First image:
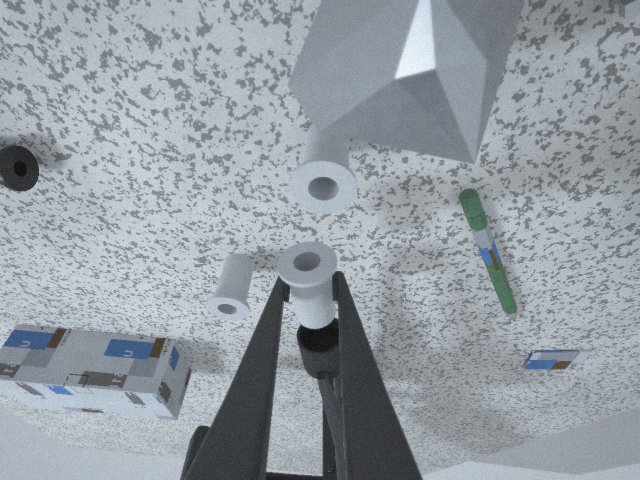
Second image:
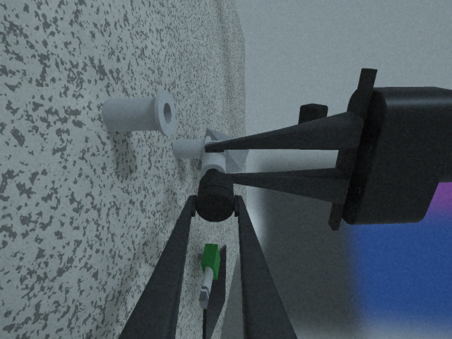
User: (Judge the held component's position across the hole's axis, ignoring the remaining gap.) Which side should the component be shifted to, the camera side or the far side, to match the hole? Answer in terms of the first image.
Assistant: The camera side, 3 mm.

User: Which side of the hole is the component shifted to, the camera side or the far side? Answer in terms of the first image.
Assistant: The far side, 3 mm.
